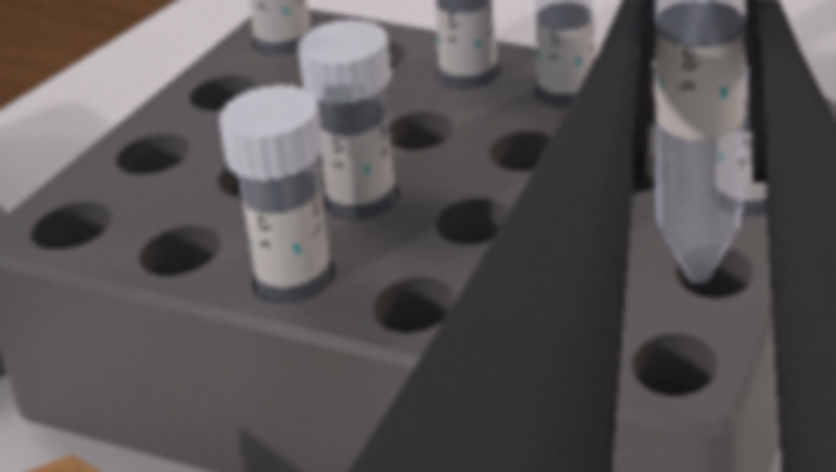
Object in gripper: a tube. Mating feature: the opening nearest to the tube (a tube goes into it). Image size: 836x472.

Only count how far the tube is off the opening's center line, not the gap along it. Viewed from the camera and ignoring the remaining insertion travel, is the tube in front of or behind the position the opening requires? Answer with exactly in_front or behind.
in_front
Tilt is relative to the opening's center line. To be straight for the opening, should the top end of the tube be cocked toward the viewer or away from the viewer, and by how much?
Away from the viewer, 2°
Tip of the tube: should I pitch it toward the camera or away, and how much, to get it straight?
Toward, 2°
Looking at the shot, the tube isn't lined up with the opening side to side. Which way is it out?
Right
